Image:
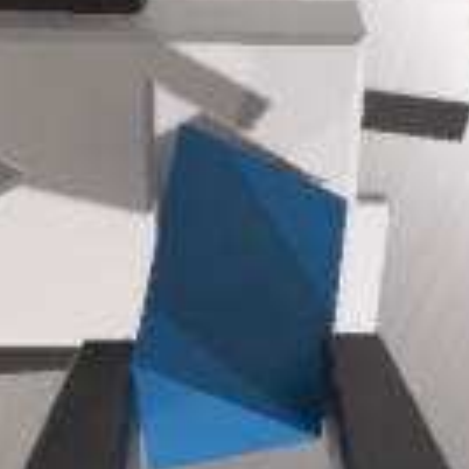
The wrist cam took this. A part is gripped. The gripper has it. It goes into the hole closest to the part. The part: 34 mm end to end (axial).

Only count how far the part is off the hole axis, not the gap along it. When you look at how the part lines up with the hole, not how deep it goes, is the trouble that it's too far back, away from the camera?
No
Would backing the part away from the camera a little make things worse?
No
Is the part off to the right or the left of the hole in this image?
The right
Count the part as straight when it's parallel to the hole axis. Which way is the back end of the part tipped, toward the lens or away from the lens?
Away from the lens
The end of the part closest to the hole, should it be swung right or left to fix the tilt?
It should be swung left.
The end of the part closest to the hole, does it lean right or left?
It leans right.
